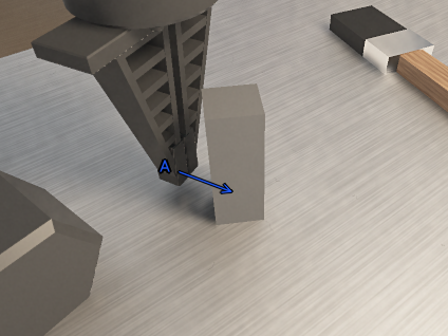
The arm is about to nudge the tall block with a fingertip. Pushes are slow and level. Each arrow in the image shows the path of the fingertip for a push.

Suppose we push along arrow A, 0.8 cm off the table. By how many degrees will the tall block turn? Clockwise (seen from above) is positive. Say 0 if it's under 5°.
12
